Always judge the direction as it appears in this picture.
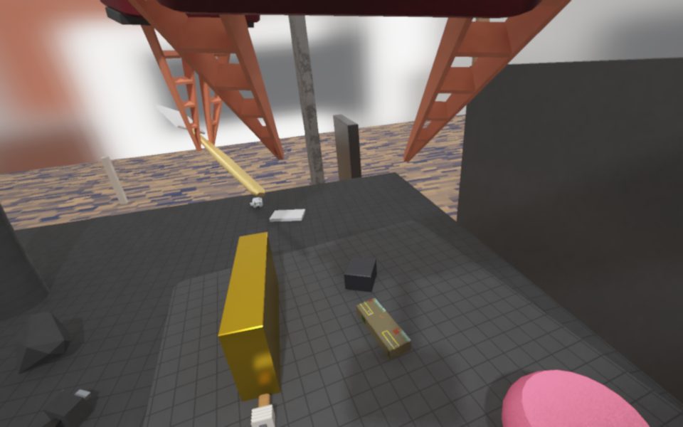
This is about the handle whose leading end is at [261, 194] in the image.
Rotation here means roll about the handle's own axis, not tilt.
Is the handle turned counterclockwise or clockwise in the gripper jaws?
Clockwise
